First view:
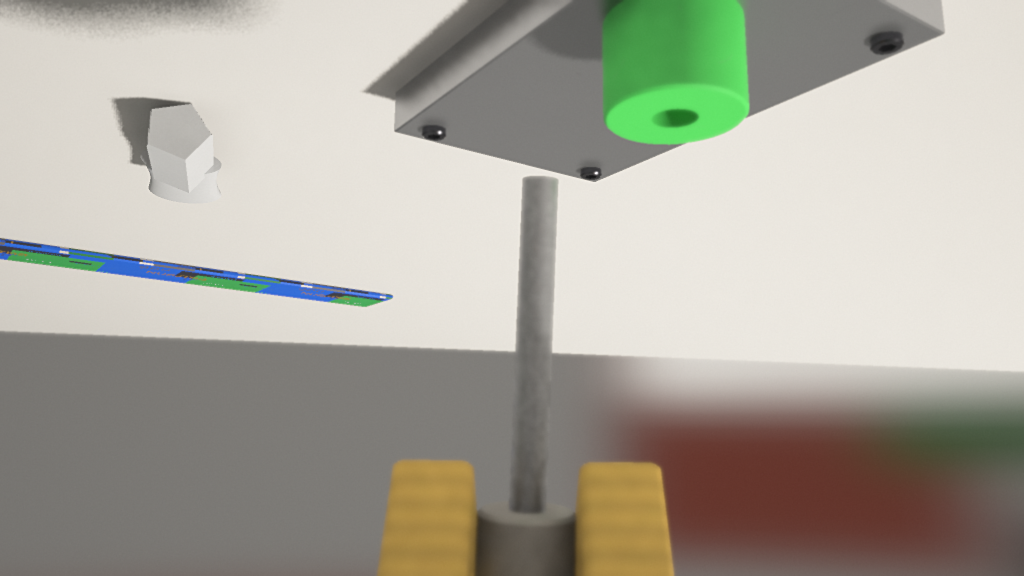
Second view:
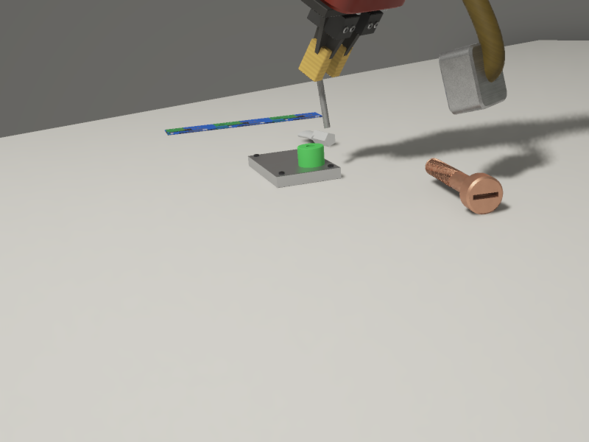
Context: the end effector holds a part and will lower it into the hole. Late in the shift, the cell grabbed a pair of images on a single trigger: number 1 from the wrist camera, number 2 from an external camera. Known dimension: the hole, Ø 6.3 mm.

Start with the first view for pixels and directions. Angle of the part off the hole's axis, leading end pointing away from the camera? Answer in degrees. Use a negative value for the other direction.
-8
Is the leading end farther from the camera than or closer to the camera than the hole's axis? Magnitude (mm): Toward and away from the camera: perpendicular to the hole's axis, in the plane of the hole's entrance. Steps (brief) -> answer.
The first view: leading end at (540, 179), hole at (675, 118)
The second view: leading end at (327, 127), hole at (310, 145)
Let g be the gap along the axis, d the offset away from the first view's camera, and s the offset to the right in the first view
s ≈ -17.8 mm
In the first view it looks 6.6 mm out along the axis: 0.92 g + 0.39 d + 0.03 s = 6.6
In the second view it looks 13.3 mm across the axis (right is positive): -0.86 d - 0.52 s = 13.3
Solving: g = 9.7 mm, d = -4.7 mm
Answer: 4.7 mm closer
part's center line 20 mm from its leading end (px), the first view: (534, 334)
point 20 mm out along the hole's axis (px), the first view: (679, 262)
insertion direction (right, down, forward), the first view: [0.01, -0.98, 0.22]
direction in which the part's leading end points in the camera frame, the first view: [0.04, -1.00, 0.08]
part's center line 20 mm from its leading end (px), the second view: (323, 100)
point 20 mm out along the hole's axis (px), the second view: (308, 118)
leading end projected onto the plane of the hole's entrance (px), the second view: (328, 141)
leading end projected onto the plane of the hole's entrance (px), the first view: (540, 108)
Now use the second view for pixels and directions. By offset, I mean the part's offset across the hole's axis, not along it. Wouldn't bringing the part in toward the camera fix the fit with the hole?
Yes
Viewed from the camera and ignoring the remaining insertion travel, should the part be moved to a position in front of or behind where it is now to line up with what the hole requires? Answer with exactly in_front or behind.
in_front
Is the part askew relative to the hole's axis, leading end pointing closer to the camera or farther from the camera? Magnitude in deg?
6° closer
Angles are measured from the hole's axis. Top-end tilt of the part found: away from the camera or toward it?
The top end is tilted 6° away from the camera.
